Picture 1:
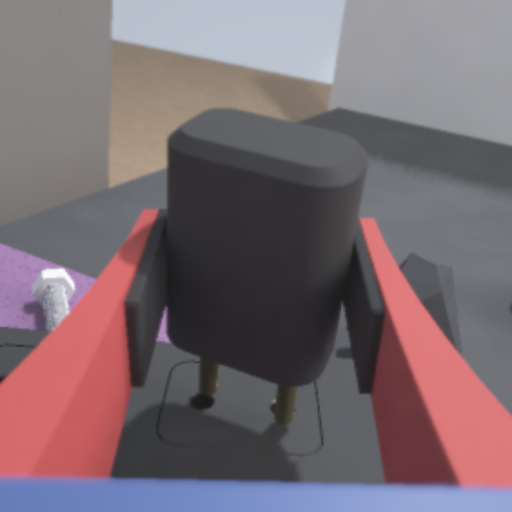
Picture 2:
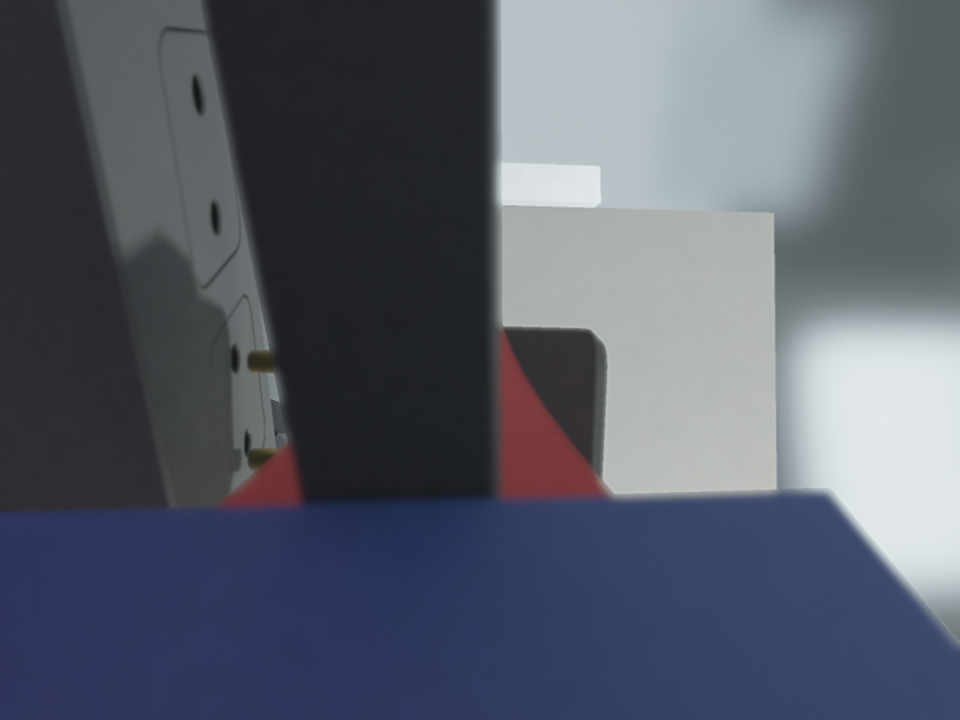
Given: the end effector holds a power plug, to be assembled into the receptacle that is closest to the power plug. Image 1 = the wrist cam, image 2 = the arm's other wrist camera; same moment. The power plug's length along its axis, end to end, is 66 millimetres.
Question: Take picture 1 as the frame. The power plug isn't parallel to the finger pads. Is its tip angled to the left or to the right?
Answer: Left
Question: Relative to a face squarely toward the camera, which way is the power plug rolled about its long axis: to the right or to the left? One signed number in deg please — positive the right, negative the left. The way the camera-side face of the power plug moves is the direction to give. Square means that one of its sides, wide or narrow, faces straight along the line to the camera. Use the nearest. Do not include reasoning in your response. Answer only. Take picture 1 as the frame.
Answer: -20.2
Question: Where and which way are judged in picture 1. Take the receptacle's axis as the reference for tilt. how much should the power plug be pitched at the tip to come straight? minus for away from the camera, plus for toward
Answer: +7.4°
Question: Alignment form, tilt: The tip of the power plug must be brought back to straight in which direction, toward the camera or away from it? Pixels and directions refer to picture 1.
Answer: The tip must be brought back 7.4° toward the camera.
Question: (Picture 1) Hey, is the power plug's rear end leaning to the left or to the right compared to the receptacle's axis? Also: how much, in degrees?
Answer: Left, 1.5°
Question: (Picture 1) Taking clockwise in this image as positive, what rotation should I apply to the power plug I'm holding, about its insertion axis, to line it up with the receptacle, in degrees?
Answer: -21.6°
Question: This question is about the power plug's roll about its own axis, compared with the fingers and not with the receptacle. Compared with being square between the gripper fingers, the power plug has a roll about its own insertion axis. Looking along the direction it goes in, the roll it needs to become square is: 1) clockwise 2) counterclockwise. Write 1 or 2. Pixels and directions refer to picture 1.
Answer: 2
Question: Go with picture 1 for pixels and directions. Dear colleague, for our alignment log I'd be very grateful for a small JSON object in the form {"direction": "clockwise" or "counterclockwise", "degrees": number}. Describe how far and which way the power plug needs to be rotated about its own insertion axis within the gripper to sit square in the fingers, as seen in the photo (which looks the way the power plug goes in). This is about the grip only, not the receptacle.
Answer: {"direction": "counterclockwise", "degrees": 21.8}
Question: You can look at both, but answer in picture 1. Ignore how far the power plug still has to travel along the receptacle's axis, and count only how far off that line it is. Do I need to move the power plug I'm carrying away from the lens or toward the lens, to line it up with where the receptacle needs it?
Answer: I need to move it away from the lens.
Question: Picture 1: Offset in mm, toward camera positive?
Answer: 2.4 mm
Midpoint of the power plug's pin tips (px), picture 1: x=244, y=404
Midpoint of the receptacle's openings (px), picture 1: x=242, y=404
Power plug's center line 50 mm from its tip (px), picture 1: x=262, y=215
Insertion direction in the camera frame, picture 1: [-0.13, 0.92, 0.36]
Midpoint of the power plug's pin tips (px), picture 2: x=250, y=410
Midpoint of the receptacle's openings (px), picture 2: x=242, y=402
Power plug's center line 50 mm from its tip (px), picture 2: x=511, y=417
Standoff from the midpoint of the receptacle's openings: 2.0 mm
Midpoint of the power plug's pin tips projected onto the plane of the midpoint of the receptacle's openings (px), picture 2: x=239, y=410
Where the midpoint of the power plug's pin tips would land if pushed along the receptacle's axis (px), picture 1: x=243, y=411
